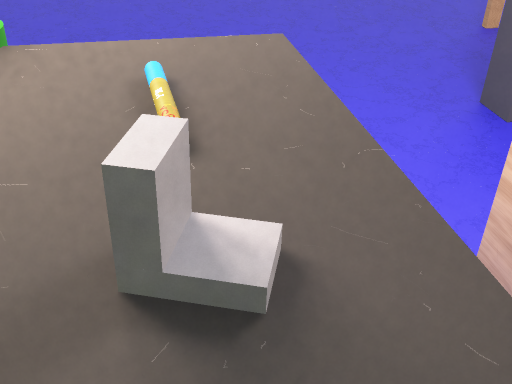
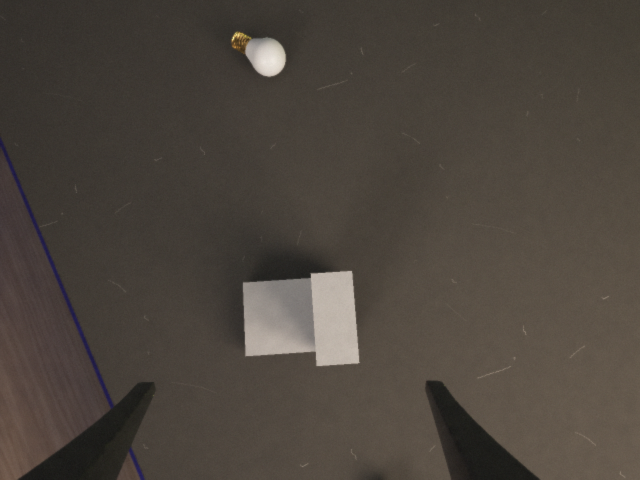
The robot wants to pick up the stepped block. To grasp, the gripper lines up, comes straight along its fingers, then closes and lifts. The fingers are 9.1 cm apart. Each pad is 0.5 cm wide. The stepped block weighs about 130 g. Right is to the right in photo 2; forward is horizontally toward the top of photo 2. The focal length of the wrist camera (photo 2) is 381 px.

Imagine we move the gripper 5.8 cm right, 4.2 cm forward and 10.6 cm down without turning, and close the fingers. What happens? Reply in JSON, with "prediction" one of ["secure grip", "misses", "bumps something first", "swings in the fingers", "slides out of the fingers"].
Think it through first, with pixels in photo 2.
Open fingertips: (323, 276) and (468, 276)
Their height above the table: 5.8 cm
Way in: a finger hits the stepped block at (317, 295).
Answer: {"prediction": "bumps something first"}

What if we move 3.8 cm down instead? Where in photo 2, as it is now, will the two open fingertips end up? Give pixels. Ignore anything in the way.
(192, 365) and (401, 364)

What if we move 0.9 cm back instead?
(153, 413) and (426, 412)
